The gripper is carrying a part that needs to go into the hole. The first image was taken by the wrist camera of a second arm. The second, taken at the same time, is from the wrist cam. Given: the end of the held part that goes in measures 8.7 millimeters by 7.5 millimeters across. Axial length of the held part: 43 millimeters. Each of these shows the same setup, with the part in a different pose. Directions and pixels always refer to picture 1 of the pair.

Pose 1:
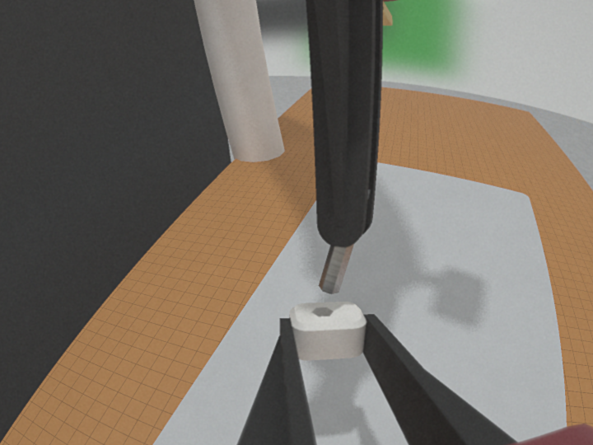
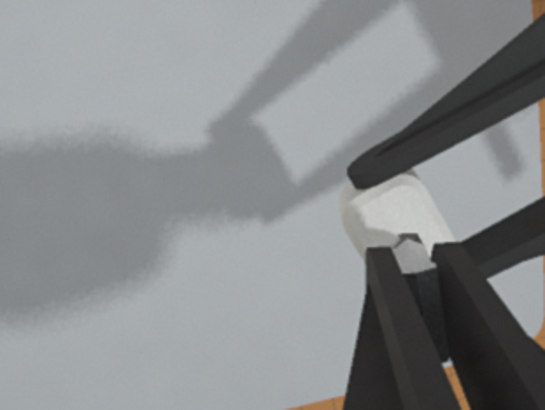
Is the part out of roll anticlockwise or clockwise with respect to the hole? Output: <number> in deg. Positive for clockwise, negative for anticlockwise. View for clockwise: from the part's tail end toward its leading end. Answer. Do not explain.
+21

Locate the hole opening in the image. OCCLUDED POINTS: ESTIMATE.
[322, 311]

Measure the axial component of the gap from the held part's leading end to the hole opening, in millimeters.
9.6

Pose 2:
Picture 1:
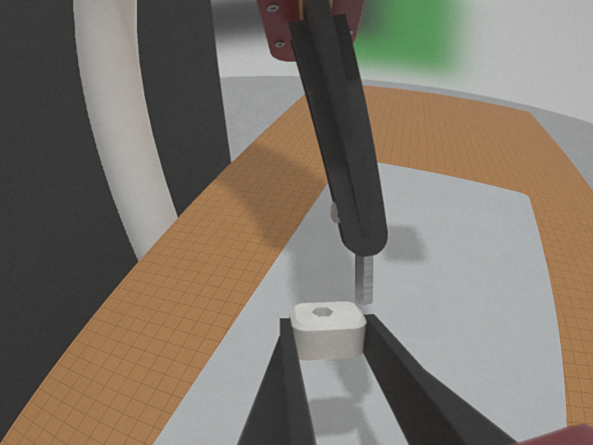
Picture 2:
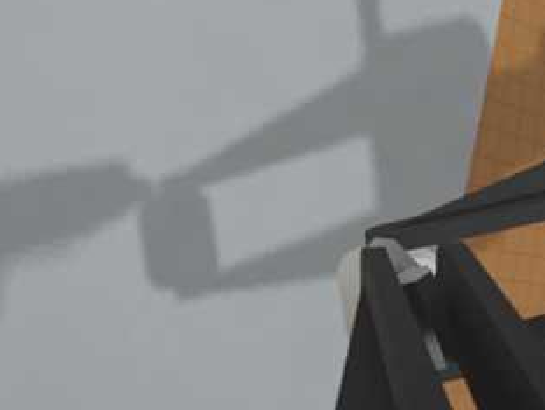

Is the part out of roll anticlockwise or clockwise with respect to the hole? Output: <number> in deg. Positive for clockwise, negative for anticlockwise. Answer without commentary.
-12

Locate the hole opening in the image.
[322, 311]

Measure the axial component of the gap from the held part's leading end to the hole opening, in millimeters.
1.2

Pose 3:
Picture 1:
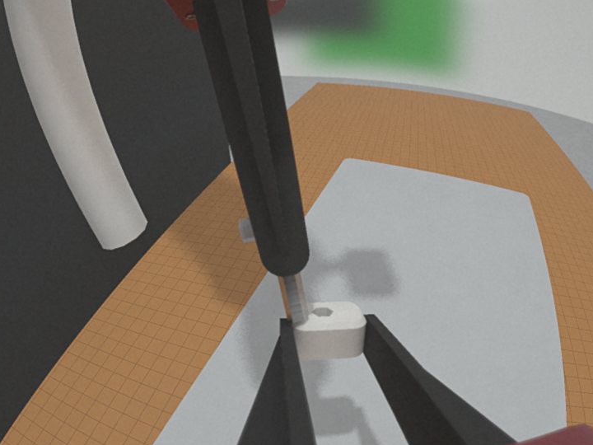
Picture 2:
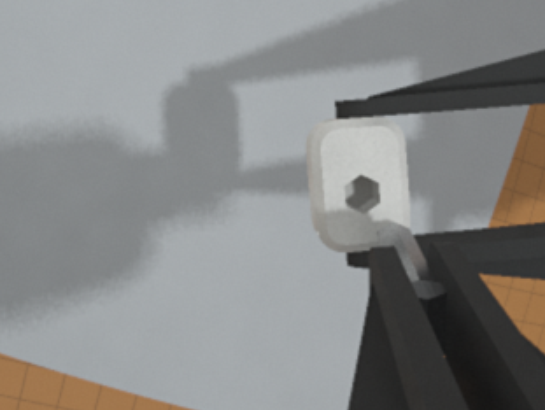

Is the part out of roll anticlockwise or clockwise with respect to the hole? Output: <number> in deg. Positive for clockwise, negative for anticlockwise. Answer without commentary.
+1

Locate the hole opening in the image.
[322, 311]

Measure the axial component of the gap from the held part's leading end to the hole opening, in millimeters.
0.9

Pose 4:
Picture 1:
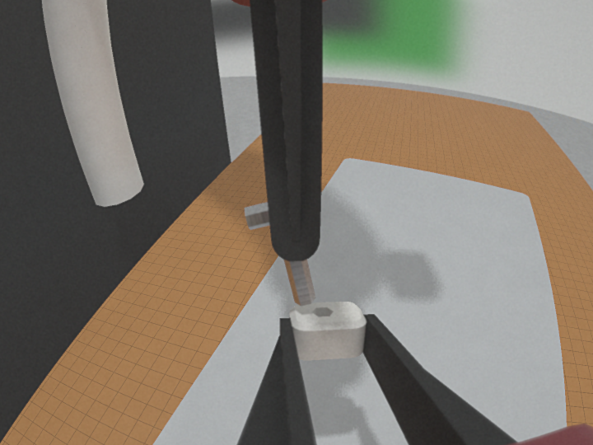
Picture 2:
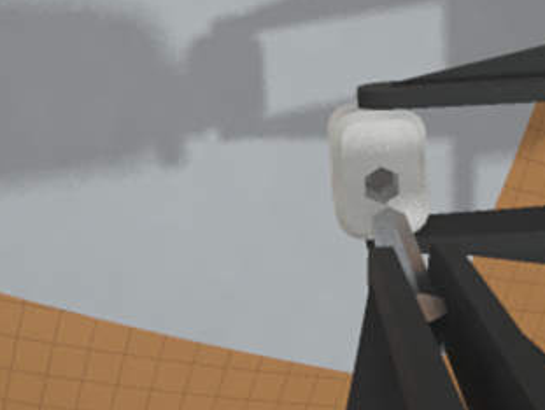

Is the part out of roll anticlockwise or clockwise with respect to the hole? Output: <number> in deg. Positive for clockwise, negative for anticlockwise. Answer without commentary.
+2

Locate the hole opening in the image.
[322, 311]

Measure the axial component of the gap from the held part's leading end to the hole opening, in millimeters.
5.3

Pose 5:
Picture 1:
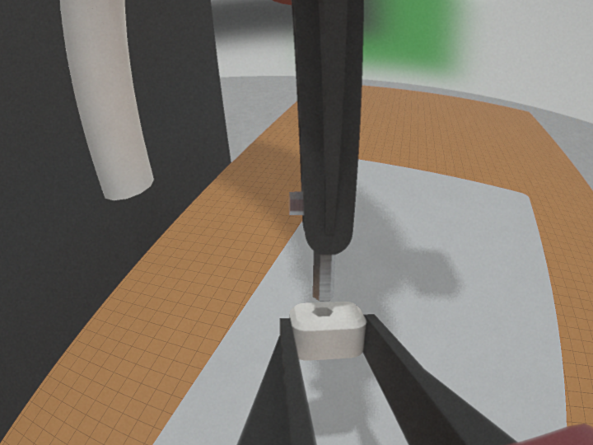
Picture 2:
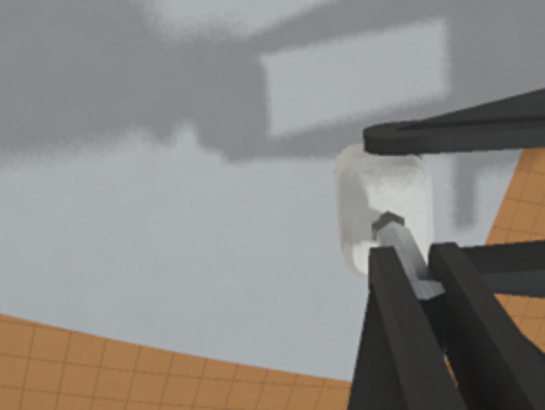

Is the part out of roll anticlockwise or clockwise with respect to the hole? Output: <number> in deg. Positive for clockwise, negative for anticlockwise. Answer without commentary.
0

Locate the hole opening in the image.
[322, 311]

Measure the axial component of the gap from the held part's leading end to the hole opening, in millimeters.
6.4

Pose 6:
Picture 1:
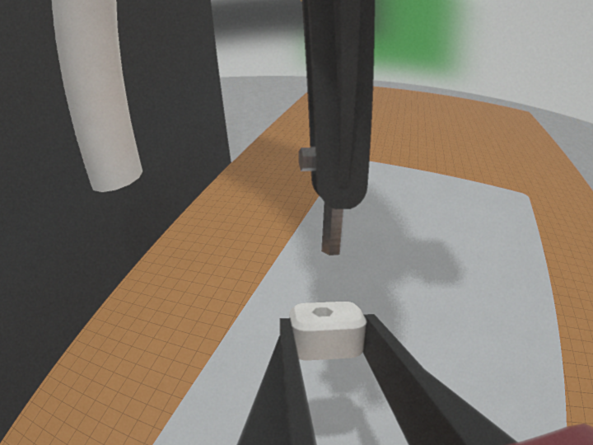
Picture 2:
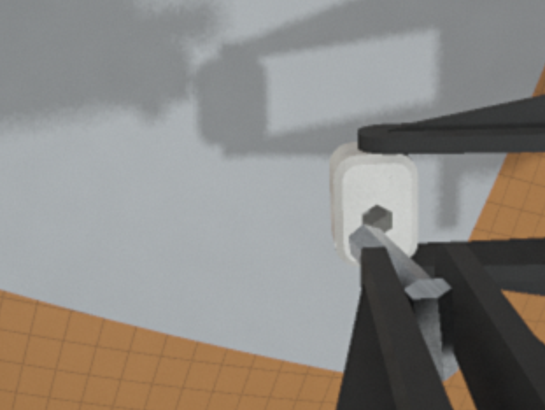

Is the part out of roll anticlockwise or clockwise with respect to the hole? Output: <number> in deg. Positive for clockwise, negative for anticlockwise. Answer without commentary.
-7

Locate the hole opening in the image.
[322, 311]

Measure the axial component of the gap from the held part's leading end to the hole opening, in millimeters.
23.8
